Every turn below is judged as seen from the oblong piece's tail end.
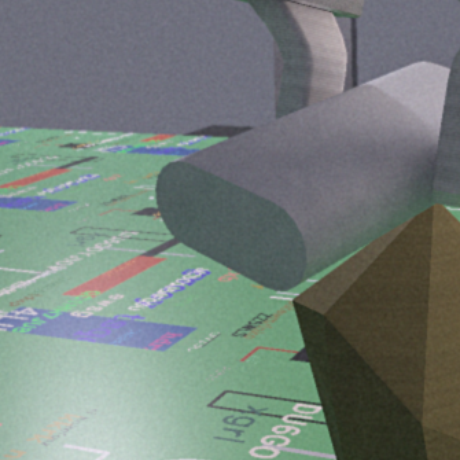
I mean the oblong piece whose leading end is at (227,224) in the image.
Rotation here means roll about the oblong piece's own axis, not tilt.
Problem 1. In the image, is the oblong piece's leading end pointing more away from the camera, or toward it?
Toward
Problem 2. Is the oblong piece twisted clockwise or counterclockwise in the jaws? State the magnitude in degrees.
Counterclockwise, 14°
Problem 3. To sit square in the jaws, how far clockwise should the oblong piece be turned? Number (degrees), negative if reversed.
14
